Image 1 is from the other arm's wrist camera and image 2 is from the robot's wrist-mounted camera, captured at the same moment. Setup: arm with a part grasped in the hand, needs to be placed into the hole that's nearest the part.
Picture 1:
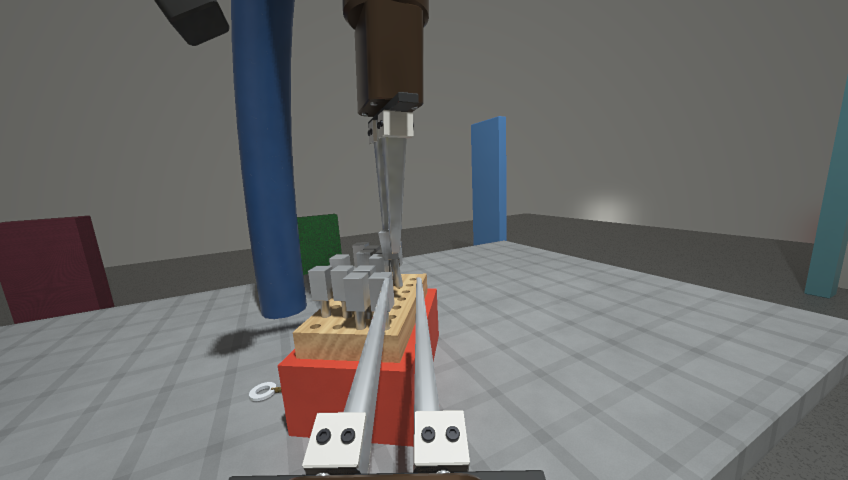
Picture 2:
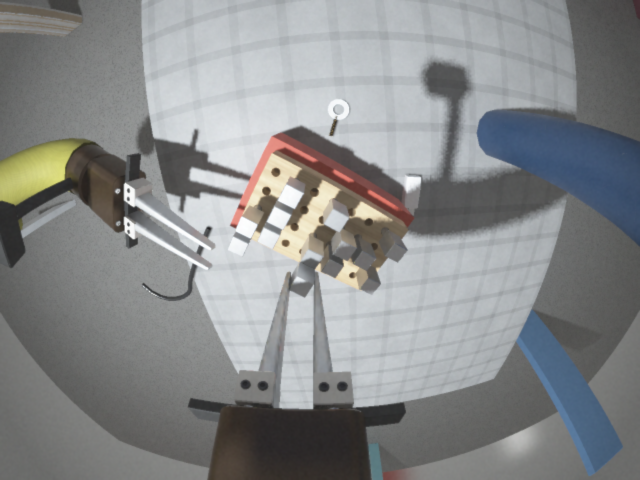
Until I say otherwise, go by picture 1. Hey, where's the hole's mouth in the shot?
(401, 299)
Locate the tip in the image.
(399, 288)
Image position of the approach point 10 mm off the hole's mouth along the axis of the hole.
(400, 288)
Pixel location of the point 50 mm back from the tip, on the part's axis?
(388, 232)
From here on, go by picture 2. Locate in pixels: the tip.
(305, 256)
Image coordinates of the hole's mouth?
(303, 251)
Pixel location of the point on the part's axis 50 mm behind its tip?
(301, 285)
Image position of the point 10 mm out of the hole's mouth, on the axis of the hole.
(302, 257)
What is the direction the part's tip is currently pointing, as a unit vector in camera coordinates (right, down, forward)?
[0.01, -0.33, 0.94]
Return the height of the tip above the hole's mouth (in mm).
9 mm
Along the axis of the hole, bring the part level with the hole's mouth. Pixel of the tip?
(305, 251)
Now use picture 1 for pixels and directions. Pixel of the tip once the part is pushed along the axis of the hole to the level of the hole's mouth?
(400, 298)
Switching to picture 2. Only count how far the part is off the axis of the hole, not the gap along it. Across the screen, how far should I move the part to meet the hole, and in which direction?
2 mm to the left
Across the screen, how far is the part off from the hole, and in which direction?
2 mm to the right
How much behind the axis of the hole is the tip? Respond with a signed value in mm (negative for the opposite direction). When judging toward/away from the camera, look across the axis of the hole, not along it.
0
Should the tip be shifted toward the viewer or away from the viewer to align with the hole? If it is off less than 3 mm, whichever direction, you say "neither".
neither
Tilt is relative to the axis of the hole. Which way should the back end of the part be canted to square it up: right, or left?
It should be canted right.
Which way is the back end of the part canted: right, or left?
It's canted left.
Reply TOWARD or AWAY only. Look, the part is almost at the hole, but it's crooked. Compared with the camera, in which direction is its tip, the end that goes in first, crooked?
AWAY
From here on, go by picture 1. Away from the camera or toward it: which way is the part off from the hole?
away
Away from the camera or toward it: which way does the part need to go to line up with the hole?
toward
